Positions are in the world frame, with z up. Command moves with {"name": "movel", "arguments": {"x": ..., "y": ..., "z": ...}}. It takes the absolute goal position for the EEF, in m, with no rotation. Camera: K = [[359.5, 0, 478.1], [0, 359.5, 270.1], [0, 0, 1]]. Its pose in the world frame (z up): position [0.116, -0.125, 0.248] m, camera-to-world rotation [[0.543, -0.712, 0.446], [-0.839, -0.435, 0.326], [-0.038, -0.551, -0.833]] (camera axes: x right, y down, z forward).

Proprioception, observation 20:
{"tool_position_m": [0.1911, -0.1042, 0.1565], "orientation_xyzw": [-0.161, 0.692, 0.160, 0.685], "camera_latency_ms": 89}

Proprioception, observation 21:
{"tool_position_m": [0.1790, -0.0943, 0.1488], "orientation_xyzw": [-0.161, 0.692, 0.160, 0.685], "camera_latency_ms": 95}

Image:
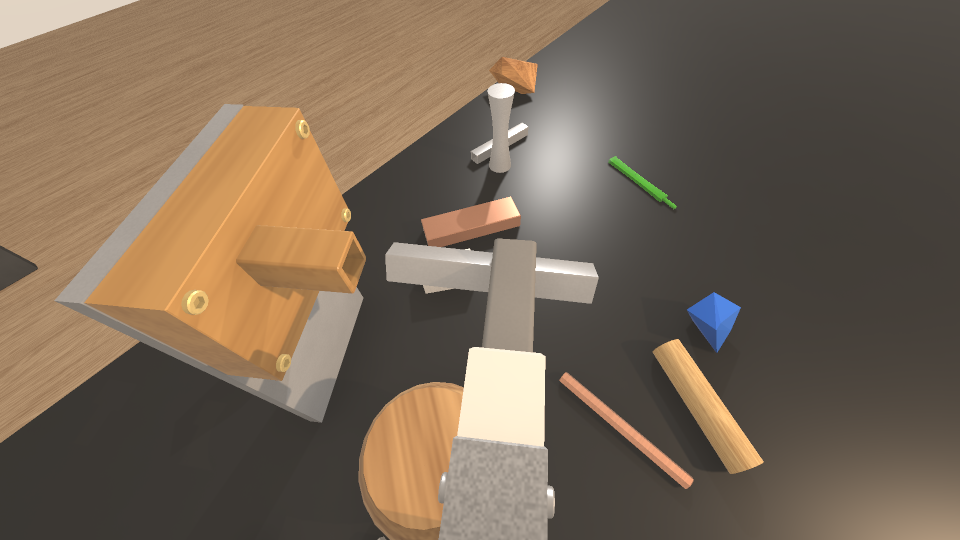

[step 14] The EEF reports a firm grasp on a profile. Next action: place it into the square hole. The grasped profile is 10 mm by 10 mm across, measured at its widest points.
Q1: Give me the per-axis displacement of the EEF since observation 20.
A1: [-0.0121, 0.0099, -0.0077]
